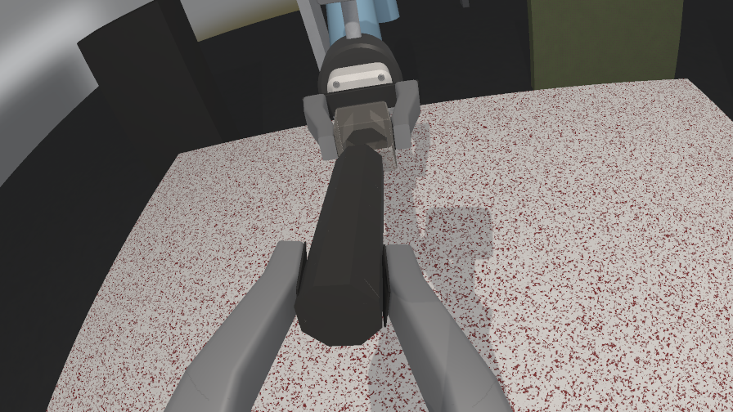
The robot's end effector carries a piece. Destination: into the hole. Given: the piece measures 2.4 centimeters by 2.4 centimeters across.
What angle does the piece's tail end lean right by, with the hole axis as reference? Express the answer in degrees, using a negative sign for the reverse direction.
-4.0

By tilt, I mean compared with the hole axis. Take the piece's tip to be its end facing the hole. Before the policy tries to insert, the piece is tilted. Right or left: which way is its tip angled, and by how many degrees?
Right, 4.0 degrees

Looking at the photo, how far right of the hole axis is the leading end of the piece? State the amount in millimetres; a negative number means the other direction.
-3.9

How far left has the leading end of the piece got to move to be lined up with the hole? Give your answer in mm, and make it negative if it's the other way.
-3.9

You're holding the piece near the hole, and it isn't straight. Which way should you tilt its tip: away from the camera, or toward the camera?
toward

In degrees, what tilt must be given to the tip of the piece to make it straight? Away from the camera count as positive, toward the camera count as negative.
-4.8°

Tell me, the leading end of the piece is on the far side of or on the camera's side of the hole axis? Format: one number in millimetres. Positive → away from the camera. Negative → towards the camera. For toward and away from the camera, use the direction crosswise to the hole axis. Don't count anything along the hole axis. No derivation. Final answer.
0.9

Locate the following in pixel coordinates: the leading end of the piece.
[359, 166]

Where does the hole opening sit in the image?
[366, 149]

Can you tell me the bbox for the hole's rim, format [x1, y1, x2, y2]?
[343, 128, 388, 169]

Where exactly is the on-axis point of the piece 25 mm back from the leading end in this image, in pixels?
[356, 187]

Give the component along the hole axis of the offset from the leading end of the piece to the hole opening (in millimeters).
19.4

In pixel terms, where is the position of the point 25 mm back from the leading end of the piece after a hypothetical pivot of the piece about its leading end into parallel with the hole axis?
[361, 191]

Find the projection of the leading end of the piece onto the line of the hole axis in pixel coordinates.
[367, 164]

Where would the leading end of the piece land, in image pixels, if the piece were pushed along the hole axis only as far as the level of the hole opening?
[359, 151]
